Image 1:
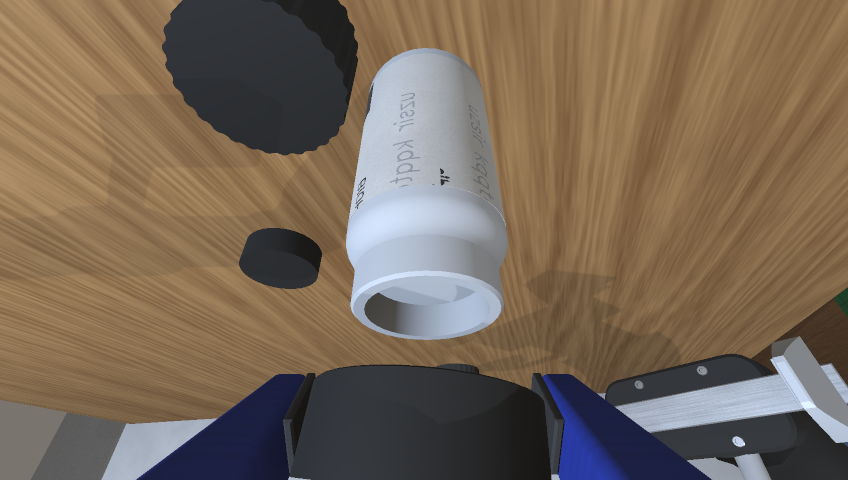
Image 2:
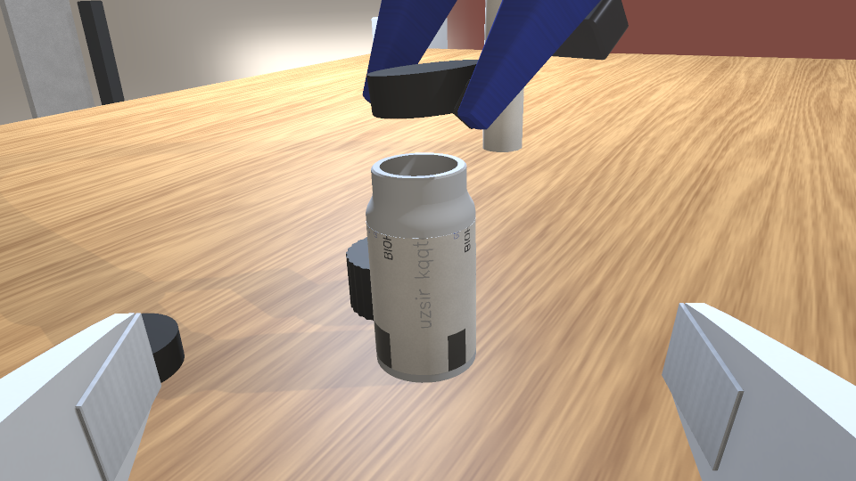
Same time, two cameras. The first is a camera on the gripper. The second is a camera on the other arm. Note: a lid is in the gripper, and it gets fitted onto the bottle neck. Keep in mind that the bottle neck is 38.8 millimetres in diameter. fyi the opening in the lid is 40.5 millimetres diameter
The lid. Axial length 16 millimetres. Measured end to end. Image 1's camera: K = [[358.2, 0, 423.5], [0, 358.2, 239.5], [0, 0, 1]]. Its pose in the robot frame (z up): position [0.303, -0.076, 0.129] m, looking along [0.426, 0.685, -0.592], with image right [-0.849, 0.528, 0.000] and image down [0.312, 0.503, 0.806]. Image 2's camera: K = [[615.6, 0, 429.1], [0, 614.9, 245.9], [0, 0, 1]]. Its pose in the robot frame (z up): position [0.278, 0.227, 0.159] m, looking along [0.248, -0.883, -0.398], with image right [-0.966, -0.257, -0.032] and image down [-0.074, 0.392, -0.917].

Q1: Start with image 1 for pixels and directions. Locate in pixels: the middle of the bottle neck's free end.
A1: (427, 313)
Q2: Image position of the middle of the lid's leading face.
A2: (427, 397)
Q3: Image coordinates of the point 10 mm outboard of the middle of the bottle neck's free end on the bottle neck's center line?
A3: (427, 352)
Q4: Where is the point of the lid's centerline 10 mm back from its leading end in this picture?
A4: (422, 454)
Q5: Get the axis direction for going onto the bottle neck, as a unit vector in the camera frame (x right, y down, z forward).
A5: [0.00, -0.81, 0.59]
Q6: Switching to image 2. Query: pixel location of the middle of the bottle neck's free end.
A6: (418, 164)
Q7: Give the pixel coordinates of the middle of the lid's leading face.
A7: (429, 108)
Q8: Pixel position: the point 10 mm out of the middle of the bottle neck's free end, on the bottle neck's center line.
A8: (417, 140)
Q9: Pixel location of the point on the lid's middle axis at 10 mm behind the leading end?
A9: (426, 82)
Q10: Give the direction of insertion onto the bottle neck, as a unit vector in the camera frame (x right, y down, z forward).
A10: [0.03, 0.92, 0.40]
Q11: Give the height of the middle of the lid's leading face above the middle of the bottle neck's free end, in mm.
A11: 21.7
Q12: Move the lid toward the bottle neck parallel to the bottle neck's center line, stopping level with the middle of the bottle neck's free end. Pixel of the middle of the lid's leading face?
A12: (430, 161)
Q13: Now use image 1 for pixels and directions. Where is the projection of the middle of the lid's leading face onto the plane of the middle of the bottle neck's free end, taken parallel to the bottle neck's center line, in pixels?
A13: (426, 300)
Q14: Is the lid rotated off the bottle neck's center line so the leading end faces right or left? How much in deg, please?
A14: 5° right
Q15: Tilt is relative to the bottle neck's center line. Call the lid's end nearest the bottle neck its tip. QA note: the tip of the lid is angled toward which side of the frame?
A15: Right
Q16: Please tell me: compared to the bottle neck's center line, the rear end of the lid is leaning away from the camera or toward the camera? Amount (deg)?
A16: 1° away
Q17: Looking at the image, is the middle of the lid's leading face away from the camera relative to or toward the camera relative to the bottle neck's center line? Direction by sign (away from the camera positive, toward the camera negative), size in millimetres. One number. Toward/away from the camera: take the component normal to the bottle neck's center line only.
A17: -6.9
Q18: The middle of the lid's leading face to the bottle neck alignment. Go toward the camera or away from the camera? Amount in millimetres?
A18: 6.9 mm away
